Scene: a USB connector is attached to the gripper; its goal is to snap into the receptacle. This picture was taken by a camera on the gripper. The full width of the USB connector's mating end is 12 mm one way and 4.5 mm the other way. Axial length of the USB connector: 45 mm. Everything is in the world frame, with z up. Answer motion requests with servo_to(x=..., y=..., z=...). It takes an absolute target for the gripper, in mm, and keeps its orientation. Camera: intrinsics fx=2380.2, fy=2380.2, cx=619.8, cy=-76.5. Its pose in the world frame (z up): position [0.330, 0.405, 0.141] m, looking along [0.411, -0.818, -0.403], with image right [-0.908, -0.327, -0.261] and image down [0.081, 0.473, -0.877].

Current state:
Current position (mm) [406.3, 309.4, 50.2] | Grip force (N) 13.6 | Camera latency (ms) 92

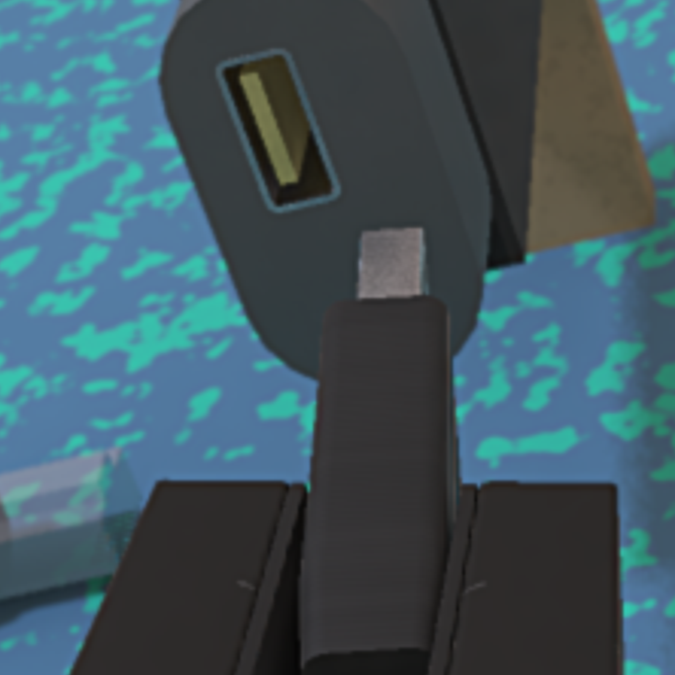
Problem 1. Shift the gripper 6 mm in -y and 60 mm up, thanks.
servo_to(x=406.3, y=303.4, z=110.2)

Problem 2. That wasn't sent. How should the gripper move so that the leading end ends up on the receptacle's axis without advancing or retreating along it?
servo_to(x=412.3, y=311.6, z=61.7)

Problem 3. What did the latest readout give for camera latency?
92 ms
